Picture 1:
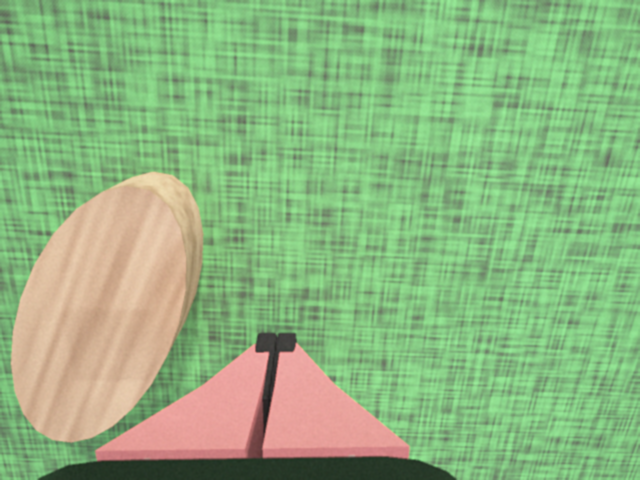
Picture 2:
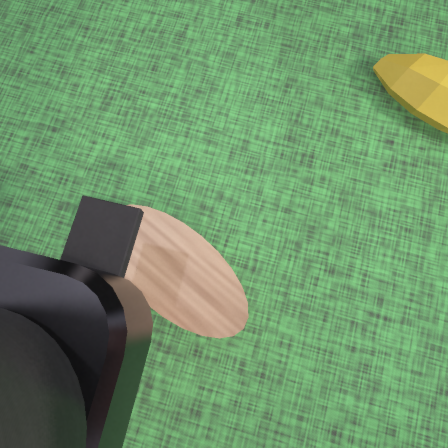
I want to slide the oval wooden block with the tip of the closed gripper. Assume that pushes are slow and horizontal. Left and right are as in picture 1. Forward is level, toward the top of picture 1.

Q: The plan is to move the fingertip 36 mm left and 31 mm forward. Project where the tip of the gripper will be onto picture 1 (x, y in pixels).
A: (149, 268)

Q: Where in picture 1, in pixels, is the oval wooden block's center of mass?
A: (111, 310)

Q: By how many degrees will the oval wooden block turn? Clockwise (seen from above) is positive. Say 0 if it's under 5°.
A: -33
